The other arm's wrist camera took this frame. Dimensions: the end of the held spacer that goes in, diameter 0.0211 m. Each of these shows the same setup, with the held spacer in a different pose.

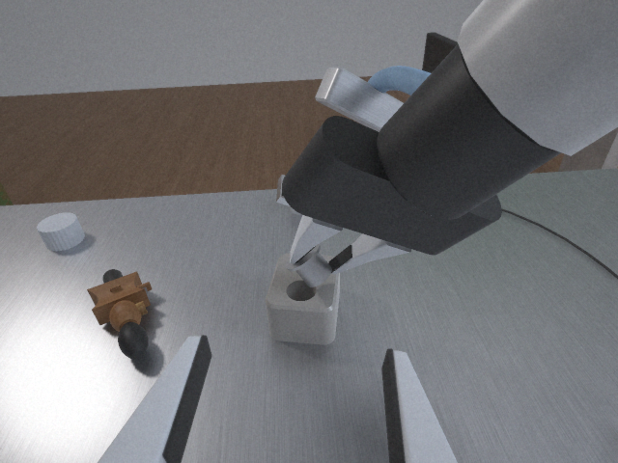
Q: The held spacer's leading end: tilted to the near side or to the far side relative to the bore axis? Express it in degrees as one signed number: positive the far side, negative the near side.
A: -11

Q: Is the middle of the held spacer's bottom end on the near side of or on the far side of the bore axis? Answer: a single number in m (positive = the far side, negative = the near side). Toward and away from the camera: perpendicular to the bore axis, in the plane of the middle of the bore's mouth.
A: 0.001

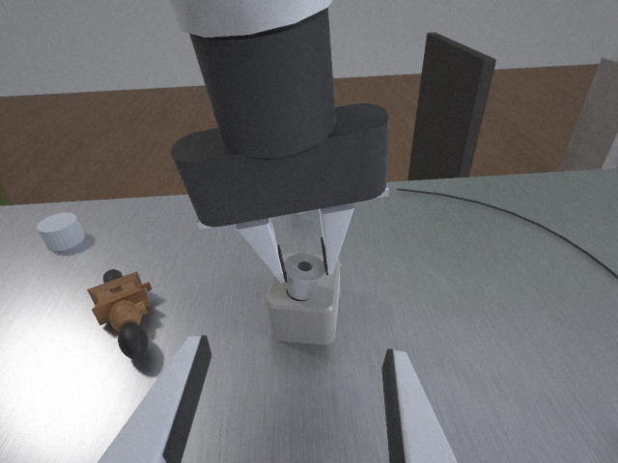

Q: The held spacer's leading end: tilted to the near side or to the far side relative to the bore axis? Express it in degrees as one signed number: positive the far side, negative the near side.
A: 0

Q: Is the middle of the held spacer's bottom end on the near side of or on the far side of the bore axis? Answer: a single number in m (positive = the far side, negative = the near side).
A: -0.002

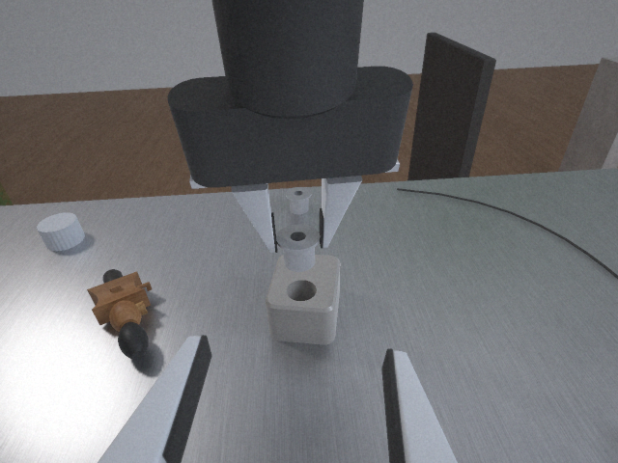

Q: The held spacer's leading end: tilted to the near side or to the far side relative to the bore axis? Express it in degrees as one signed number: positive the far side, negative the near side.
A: 0

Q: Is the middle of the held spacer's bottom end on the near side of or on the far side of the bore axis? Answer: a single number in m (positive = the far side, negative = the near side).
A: 0.000

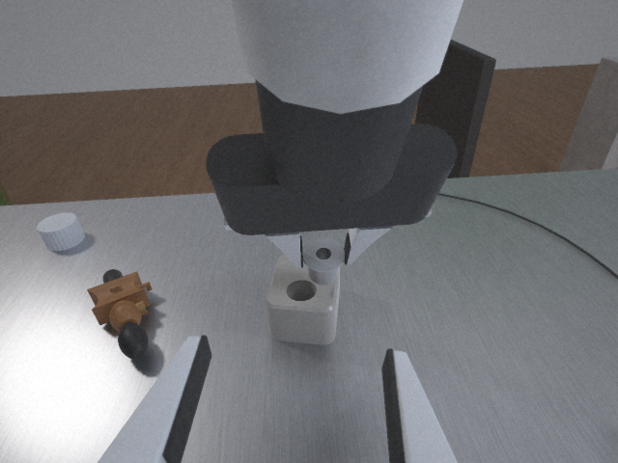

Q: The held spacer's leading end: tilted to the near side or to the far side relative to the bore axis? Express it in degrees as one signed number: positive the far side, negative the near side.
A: 12

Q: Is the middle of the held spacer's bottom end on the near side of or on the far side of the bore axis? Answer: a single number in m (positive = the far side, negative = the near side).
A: 0.004

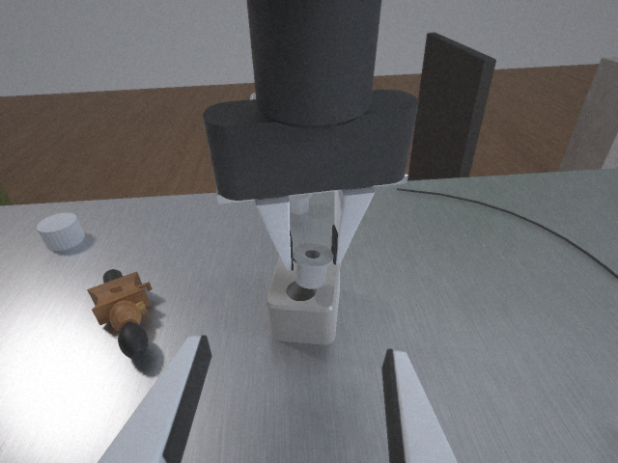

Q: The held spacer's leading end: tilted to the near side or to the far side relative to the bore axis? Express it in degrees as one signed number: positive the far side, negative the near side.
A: -5

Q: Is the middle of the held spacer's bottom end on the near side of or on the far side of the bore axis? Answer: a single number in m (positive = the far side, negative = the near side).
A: -0.001

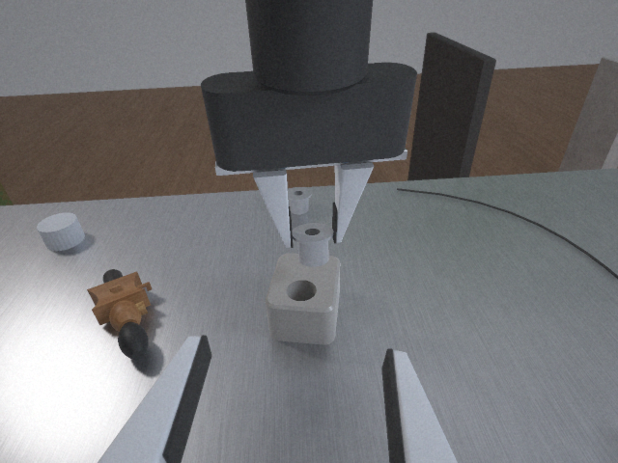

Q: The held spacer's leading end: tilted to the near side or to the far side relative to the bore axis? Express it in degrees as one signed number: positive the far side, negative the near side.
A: -8

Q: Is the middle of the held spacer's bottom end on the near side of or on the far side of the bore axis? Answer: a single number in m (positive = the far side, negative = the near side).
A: 0.008
